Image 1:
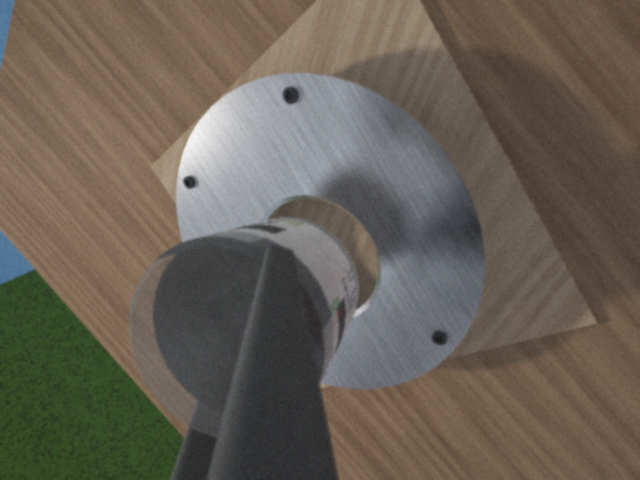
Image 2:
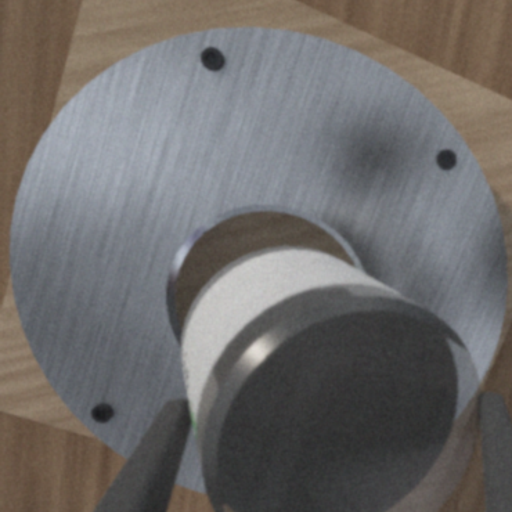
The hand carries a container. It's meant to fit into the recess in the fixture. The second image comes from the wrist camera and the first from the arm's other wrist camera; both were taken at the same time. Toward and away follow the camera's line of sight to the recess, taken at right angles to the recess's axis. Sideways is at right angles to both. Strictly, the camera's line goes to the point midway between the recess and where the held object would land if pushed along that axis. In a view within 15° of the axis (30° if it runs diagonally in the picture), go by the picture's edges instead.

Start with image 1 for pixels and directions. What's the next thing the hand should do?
Tilt the container's back end 2 deg down in the image and 21 deg farther from the camera, pivoting on its leading end. Shift the container 9.6 mm farther from the camera. Then push it straight in.
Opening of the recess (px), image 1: (314, 261)
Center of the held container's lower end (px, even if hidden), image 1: (291, 284)
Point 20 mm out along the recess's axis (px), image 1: (291, 283)
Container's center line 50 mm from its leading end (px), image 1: (231, 333)
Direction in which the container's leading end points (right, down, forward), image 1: [0.24, -0.15, 0.96]
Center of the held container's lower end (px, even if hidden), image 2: (286, 341)
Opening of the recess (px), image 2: (270, 305)
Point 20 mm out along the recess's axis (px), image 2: (256, 323)
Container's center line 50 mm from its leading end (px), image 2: (347, 423)
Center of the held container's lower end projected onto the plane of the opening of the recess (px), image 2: (302, 309)
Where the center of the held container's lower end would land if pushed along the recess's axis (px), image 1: (327, 250)

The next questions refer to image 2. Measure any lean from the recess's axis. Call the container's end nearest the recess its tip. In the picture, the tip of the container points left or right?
left

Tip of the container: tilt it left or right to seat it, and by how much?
Right by 18°

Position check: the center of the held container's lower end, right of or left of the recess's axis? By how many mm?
Right, 8.9 mm

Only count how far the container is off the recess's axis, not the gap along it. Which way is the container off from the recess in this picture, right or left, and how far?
Right, 8.9 mm
